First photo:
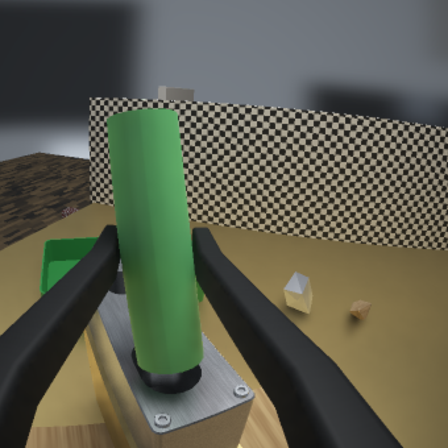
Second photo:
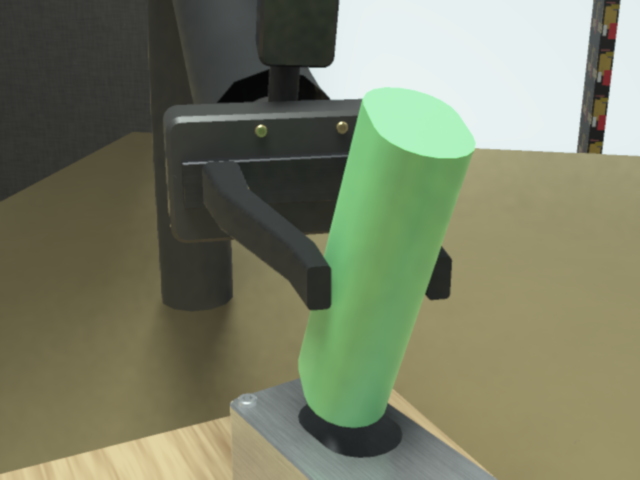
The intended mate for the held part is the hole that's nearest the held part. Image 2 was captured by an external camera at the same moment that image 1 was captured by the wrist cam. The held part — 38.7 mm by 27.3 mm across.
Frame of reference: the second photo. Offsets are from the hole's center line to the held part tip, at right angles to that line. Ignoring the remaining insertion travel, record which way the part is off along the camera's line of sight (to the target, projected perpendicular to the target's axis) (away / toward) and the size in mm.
Away, 4.2 mm
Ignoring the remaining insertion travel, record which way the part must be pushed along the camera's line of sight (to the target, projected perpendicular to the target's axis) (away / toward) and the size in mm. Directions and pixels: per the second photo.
Toward, 4.2 mm
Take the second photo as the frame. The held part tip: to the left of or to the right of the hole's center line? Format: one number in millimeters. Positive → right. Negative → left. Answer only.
-2.8
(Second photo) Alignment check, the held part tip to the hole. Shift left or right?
Right
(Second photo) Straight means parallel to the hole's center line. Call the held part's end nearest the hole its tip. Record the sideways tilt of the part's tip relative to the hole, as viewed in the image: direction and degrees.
Left, 11.5°
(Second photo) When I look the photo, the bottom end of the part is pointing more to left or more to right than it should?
left
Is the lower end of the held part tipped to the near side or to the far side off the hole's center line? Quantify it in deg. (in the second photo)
14.6 degrees to the far side
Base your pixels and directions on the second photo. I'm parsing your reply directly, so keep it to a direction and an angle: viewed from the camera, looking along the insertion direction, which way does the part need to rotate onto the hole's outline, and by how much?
counterclockwise 21.7°
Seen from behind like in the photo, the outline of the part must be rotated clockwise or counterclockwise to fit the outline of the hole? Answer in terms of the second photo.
counterclockwise
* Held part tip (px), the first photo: x=170, y=350
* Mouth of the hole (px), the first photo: x=165, y=362
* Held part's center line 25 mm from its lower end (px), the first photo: x=162, y=297
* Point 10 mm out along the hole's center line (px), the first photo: x=165, y=348
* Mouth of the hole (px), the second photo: x=349, y=424
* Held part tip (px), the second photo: x=341, y=382
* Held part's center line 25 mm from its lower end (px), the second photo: x=358, y=325
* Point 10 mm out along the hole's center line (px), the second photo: x=349, y=398
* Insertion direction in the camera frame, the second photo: [0.00, 0.94, 0.34]
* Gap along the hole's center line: 13.4 mm
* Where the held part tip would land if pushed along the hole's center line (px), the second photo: x=341, y=417
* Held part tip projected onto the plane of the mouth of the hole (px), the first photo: x=169, y=370
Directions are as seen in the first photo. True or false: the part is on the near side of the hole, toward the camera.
True
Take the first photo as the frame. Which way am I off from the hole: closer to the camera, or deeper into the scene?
Closer to the camera.
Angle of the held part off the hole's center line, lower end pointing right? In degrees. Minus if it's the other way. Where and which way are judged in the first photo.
+8.4
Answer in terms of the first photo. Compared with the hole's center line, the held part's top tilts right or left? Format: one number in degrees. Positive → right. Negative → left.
-8.4
